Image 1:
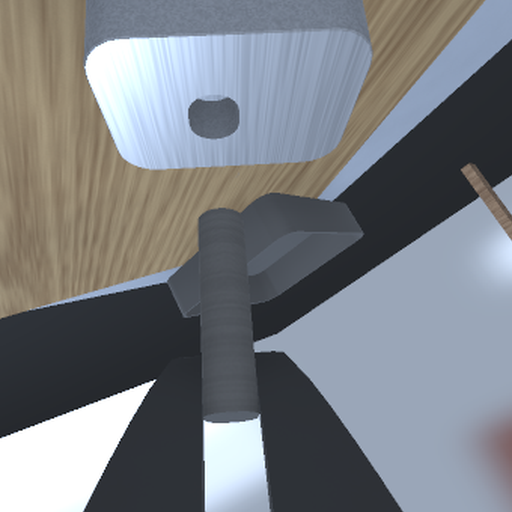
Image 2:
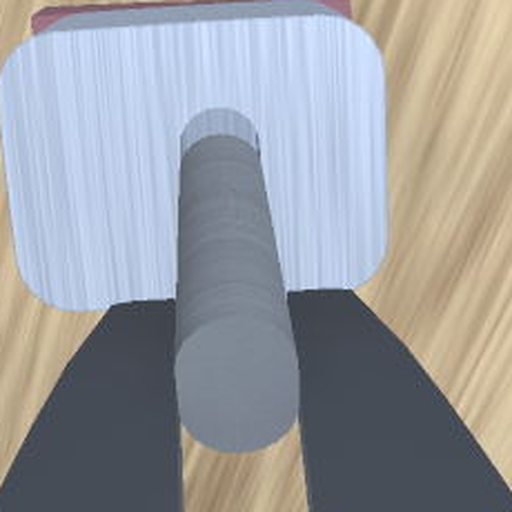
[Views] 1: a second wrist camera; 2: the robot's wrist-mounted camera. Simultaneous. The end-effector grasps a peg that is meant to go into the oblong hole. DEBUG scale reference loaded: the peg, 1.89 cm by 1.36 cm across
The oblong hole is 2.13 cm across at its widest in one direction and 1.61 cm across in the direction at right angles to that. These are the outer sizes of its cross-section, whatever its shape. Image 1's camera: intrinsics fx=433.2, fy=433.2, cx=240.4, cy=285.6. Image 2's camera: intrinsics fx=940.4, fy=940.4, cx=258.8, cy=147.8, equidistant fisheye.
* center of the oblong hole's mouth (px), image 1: (214, 118)
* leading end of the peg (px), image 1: (220, 226)
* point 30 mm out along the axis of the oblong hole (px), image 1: (219, 203)
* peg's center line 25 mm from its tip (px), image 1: (225, 302)
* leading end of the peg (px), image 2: (221, 187)
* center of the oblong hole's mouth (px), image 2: (220, 159)
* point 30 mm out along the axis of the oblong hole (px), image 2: (222, 200)
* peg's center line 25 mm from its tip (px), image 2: (227, 258)
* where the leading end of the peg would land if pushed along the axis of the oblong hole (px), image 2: (219, 140)
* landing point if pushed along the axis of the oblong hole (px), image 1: (214, 126)
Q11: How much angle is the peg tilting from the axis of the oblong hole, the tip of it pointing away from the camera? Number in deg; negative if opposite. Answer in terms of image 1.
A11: 8
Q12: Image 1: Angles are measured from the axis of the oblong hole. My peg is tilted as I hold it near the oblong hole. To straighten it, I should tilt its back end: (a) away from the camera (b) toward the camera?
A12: a
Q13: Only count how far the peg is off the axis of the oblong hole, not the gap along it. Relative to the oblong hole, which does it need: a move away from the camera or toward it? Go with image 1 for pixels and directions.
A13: toward
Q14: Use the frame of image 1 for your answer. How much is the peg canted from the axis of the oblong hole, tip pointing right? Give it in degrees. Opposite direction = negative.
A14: 0
